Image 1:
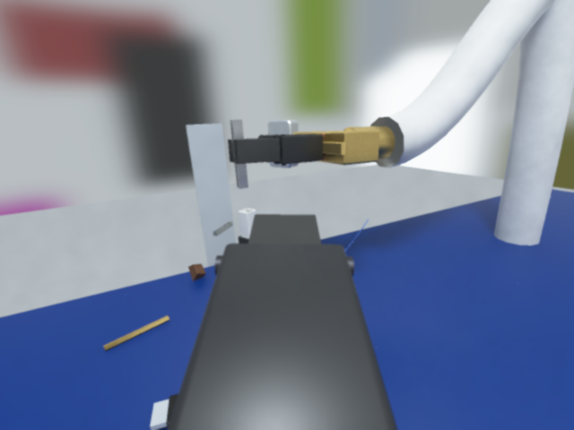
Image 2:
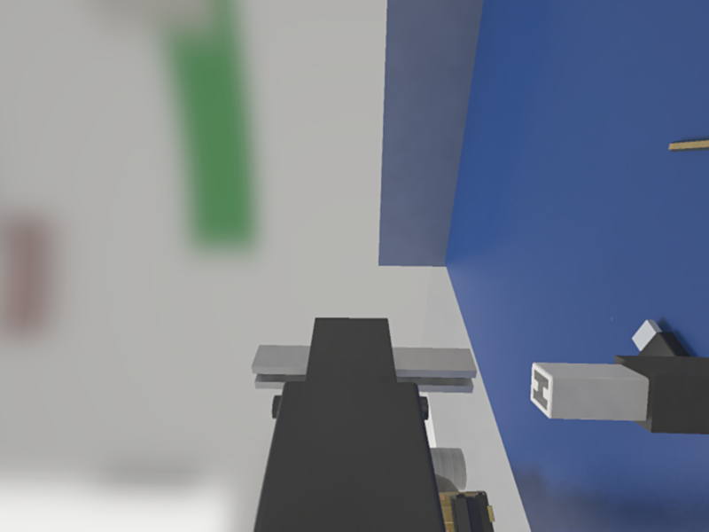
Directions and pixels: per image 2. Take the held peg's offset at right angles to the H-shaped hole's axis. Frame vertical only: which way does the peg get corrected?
Toward the bottom
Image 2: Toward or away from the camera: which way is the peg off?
Toward the camera
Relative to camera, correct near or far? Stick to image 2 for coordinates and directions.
Far
